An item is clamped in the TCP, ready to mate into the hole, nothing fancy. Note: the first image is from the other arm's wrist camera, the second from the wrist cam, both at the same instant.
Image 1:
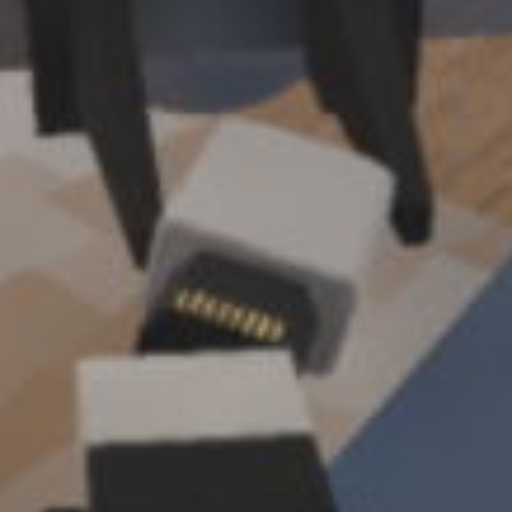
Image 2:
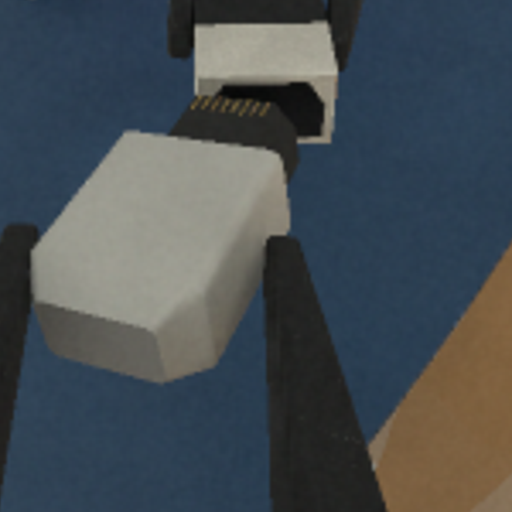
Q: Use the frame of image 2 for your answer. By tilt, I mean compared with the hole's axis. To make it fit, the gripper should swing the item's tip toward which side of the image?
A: Left
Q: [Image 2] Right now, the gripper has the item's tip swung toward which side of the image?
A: Right
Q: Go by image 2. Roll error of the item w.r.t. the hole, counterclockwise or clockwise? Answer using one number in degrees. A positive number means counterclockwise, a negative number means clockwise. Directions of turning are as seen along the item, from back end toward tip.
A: +10
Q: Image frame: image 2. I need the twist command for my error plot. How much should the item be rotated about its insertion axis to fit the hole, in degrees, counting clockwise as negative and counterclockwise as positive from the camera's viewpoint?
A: -10°
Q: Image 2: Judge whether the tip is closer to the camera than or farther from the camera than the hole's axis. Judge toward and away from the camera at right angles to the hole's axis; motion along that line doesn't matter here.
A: Closer
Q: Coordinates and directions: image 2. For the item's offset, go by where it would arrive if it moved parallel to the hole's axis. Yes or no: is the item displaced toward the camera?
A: Yes
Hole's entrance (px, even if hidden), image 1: (181, 408)
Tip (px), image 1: (214, 363)
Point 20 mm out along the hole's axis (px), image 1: (162, 308)
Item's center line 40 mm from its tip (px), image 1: (294, 199)
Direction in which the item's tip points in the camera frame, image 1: [-0.30, 0.42, -0.86]
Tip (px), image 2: (240, 126)
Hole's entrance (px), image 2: (265, 111)
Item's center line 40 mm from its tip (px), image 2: (127, 300)
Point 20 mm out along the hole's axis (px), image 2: (273, 195)
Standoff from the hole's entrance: 5.8 mm
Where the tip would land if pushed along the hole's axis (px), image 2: (238, 103)
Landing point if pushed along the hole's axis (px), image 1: (221, 394)
